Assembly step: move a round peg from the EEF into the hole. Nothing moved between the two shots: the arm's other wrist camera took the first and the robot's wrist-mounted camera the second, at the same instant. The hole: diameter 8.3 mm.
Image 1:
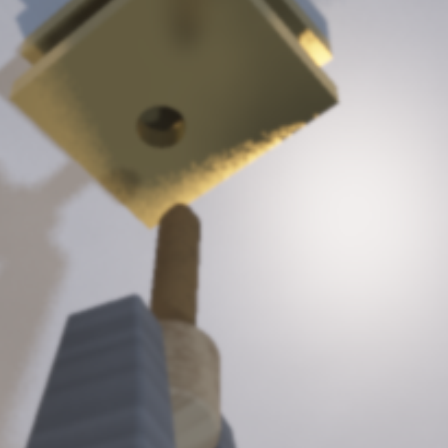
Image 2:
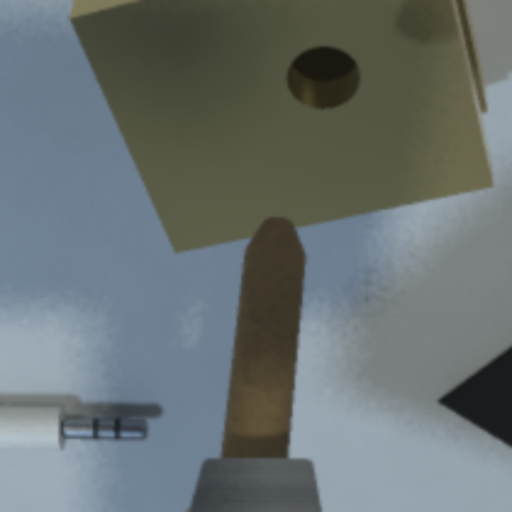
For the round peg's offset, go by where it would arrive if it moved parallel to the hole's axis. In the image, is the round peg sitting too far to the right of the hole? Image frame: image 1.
Yes

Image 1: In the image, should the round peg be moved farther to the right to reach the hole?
No

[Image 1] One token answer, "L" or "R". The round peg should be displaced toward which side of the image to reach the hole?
L

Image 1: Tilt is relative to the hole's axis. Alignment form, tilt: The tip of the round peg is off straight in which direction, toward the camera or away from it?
The tip is off straight by 7° away from the camera.

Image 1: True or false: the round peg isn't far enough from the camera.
True
